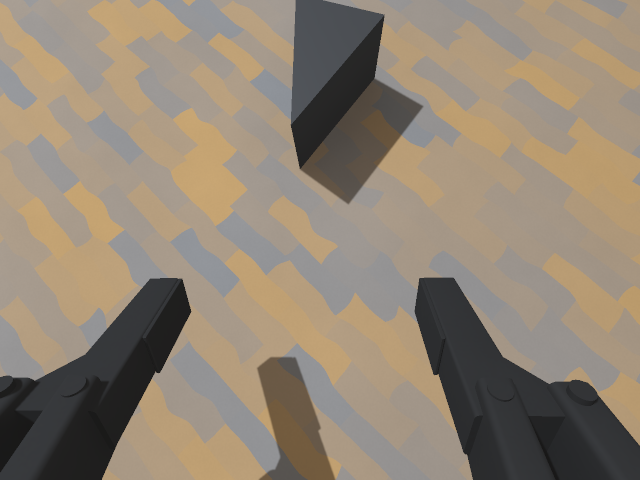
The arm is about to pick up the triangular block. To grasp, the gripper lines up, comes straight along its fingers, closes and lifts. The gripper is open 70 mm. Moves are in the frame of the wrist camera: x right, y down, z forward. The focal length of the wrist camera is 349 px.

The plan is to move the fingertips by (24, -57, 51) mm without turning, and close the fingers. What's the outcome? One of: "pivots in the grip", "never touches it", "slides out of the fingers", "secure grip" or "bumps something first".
secure grip

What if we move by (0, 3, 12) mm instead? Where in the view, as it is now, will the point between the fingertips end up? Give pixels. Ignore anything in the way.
(302, 298)

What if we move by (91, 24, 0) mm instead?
(600, 374)

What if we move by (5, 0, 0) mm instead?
(315, 295)

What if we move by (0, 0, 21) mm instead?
(303, 286)

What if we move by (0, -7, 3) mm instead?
(301, 270)

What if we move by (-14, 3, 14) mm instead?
(261, 296)
